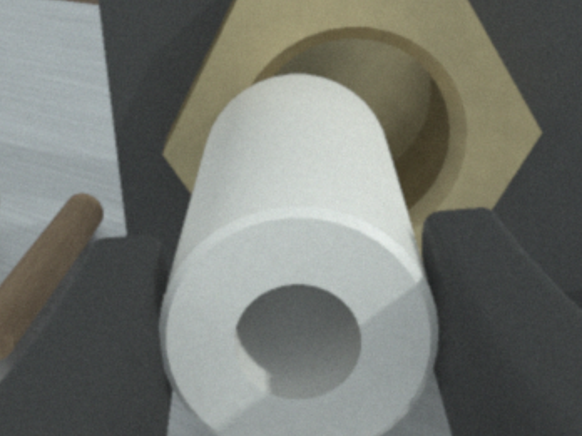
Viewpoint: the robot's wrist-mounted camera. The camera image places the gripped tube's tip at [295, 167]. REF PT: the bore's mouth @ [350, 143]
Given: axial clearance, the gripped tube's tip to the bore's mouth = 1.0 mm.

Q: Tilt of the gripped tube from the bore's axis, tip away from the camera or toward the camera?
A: Away
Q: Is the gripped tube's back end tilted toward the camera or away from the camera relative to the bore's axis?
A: Toward
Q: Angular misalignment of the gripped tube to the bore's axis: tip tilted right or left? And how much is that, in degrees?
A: 1 deg right
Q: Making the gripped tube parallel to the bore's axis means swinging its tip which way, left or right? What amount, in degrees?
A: 1 deg left
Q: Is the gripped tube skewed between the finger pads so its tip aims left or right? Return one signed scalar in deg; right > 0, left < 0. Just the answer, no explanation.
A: 1
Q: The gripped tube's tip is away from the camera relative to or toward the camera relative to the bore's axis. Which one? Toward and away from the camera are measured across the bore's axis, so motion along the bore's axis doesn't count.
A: Away
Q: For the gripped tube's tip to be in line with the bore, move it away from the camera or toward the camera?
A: Toward
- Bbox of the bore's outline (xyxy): [249, 42, 451, 235]
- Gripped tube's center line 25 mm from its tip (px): [296, 227]
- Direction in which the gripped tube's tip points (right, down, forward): [0.06, -0.41, 0.91]
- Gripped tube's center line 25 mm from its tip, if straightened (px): [301, 241]
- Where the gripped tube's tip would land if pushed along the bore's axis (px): [295, 164]
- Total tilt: 4 deg
